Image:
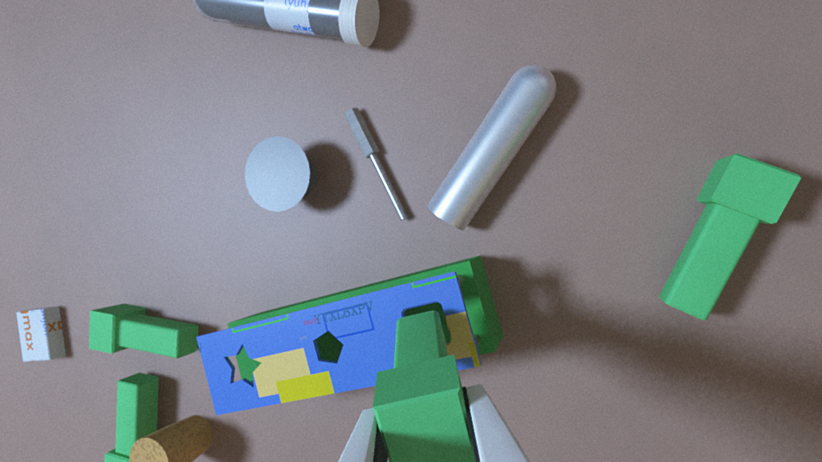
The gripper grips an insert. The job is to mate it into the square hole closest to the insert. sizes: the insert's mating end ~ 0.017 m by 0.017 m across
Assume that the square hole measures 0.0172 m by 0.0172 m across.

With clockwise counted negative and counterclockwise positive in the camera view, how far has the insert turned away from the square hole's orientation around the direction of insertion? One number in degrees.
-4°
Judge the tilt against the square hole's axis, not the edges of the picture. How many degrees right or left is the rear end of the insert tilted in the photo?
18° right.
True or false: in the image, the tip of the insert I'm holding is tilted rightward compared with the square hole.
False
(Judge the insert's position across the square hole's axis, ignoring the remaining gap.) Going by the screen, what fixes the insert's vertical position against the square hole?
Bring it higher
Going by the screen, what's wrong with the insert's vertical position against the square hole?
It's low
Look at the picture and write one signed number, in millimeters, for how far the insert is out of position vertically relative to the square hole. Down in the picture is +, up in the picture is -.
+1 mm
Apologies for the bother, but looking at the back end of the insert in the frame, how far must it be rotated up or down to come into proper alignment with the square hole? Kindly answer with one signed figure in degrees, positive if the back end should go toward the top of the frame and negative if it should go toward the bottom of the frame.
+11°
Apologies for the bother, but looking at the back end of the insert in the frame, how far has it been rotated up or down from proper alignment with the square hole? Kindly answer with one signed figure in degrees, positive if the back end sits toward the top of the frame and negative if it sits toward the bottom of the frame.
-11°
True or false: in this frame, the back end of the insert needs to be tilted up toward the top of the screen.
True
